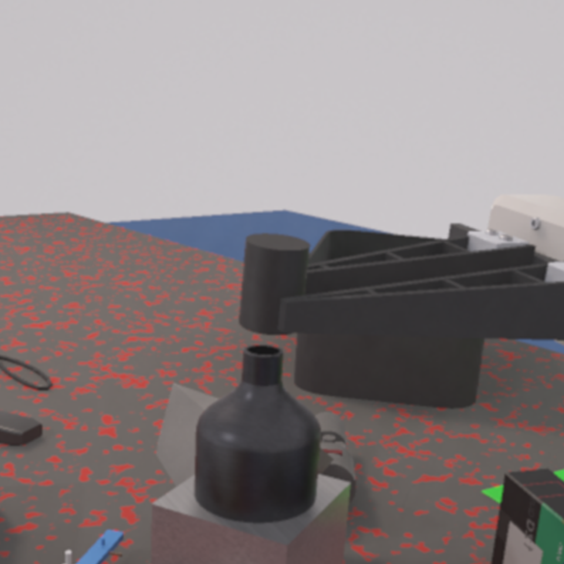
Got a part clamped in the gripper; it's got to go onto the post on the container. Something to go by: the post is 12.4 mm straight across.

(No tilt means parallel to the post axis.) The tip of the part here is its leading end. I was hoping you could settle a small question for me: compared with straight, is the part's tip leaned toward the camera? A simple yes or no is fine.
No
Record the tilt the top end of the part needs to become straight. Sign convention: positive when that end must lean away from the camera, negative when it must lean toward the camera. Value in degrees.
4°
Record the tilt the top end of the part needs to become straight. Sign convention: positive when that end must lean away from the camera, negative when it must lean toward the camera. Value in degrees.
4°
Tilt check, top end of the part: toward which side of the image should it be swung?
Left
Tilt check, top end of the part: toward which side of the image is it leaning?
Right
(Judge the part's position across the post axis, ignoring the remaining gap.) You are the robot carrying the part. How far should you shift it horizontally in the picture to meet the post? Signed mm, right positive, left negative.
-1 mm
